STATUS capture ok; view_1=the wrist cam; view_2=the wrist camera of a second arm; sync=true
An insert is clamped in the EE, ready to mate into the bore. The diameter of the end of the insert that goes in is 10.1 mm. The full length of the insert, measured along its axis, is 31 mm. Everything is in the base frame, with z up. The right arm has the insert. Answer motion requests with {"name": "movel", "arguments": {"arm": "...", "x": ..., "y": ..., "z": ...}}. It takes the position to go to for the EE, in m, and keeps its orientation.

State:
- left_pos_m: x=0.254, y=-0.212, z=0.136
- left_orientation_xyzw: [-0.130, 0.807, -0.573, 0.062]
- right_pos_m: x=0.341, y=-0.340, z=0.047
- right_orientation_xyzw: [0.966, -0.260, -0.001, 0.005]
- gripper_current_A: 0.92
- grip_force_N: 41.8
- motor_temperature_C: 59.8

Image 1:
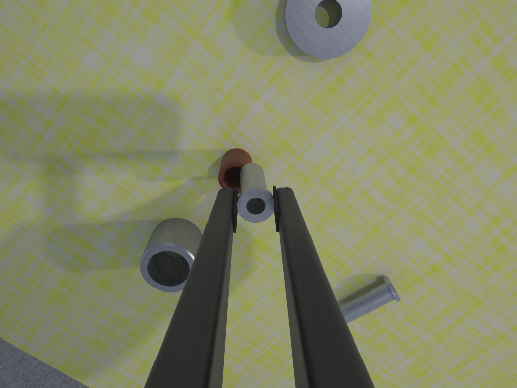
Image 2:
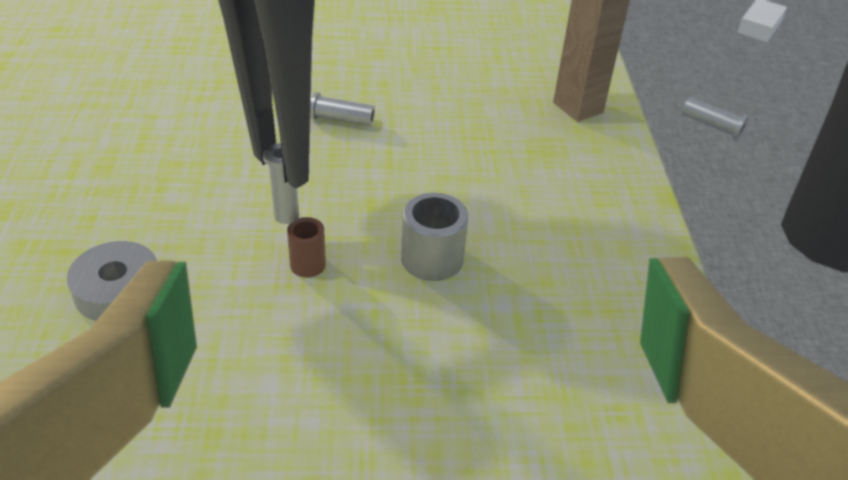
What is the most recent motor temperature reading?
59.8 C
